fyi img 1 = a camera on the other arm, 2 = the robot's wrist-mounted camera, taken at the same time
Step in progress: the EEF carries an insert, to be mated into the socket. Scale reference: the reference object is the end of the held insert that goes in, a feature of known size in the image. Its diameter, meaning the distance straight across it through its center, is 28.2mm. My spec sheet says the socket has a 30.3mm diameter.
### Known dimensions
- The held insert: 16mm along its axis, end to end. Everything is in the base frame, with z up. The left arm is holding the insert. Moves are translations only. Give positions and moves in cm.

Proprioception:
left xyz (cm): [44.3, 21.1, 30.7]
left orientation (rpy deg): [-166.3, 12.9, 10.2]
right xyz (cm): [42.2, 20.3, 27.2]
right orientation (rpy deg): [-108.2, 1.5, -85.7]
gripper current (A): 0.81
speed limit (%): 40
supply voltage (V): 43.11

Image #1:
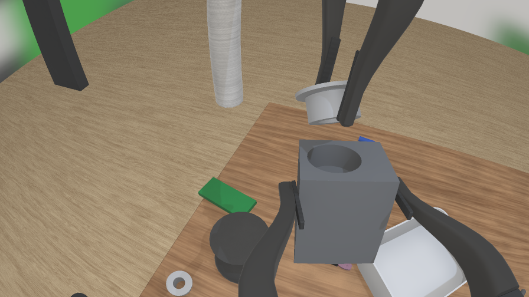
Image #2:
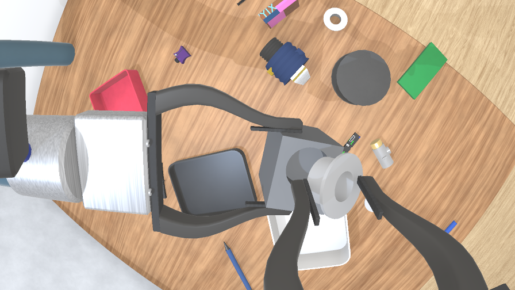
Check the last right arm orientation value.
[-108.2, 1.5, -85.7]

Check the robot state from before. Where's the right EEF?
[42.2, 20.3, 27.2]
